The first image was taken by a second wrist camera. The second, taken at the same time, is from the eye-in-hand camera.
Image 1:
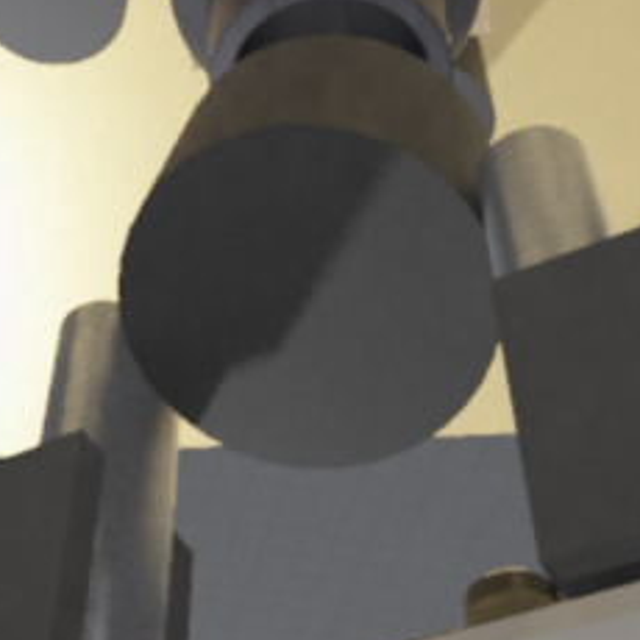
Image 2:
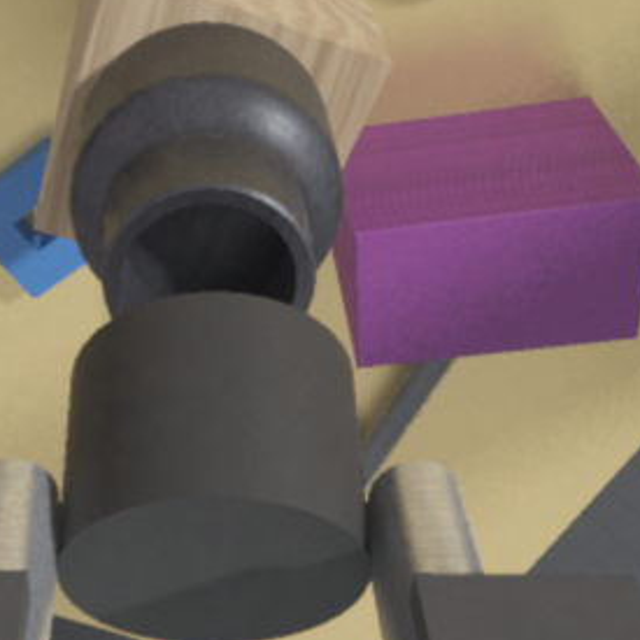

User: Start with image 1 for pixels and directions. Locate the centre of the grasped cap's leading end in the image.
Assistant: x=332, y=190

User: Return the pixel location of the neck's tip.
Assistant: x=330, y=84

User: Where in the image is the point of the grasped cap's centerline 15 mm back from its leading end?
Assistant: x=318, y=253

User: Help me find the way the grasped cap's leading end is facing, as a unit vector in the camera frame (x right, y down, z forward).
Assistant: [0.16, -0.43, 0.89]

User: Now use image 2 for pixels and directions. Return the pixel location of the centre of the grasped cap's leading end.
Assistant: x=210, y=386

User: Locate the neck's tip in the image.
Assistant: x=208, y=284

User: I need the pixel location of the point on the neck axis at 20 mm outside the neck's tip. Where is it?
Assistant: x=212, y=372

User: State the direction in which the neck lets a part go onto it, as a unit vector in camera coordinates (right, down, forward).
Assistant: [0.03, -0.65, 0.76]

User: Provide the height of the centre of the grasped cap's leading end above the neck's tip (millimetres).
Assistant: 21.1

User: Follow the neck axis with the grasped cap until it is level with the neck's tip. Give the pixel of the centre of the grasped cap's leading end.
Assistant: x=207, y=292

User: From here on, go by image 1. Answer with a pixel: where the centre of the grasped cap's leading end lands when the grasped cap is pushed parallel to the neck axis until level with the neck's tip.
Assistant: x=327, y=76

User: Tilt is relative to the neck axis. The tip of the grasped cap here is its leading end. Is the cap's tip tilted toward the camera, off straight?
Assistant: No.

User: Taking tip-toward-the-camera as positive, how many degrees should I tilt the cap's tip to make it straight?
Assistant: 16 degrees

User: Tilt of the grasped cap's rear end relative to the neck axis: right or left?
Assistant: Left

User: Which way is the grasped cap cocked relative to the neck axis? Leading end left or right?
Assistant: Right

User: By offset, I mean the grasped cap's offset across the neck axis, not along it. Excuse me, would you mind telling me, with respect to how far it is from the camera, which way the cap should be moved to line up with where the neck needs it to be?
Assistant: Farther from the camera

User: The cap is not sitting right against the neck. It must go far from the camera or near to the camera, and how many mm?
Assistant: Far from the camera, by 1.2 mm.

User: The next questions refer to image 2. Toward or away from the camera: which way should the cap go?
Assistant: Toward the camera

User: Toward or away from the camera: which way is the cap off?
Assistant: Away from the camera

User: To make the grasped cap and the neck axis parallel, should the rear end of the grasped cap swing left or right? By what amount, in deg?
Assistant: 1° right
